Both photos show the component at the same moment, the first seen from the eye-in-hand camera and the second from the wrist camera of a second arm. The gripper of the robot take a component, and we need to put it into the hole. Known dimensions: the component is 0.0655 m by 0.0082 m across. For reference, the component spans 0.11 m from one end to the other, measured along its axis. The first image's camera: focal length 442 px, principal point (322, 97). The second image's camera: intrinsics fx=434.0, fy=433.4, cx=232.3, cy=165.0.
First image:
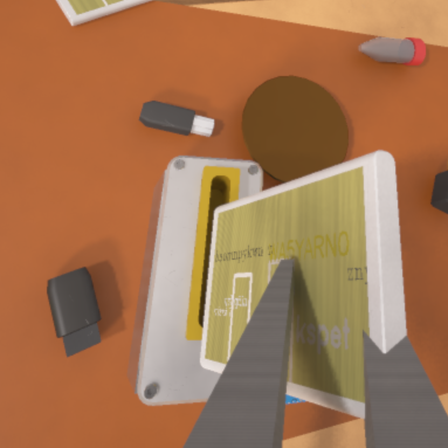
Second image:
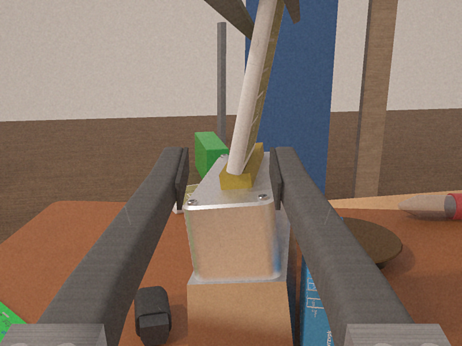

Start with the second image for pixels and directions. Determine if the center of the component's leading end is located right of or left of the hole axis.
left
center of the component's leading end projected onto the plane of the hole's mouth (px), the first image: (215, 281)
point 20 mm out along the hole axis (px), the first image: (219, 242)
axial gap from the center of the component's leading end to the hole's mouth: 2.7 mm
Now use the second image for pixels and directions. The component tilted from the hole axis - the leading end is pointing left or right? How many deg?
18° left
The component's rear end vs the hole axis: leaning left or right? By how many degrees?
18° right
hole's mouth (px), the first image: (215, 246)
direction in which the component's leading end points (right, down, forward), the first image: [-0.59, 0.33, 0.74]
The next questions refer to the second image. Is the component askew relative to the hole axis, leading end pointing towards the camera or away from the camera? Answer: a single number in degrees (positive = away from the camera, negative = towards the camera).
+3
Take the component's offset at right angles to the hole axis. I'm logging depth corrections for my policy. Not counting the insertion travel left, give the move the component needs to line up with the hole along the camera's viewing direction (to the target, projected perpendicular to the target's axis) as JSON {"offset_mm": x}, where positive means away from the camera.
{"offset_mm": 14.8}
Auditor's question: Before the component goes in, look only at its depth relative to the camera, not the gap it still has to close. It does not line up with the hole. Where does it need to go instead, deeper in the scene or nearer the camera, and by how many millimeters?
Deeper in the scene, 14.8 mm
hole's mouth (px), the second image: (243, 156)
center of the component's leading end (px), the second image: (241, 158)
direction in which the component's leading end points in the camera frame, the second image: [-0.19, 0.94, 0.30]
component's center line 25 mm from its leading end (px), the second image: (250, 117)
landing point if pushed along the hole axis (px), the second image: (242, 163)
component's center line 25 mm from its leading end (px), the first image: (241, 280)
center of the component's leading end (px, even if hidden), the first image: (216, 281)
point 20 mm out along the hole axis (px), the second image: (239, 125)
